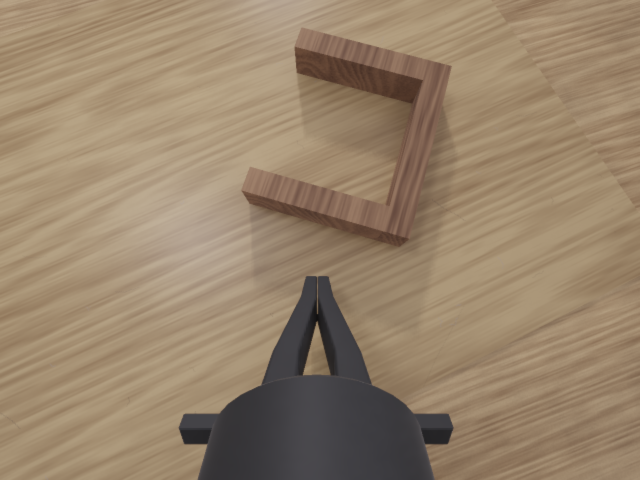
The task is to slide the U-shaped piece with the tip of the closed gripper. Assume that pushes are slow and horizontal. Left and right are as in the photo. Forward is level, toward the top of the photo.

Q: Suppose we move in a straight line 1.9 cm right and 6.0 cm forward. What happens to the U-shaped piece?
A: It slides along with almost no turn.

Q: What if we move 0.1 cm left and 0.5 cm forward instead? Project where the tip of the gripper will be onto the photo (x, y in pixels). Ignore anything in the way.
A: (315, 281)

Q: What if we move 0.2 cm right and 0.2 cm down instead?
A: (321, 289)

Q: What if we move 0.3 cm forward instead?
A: (317, 284)
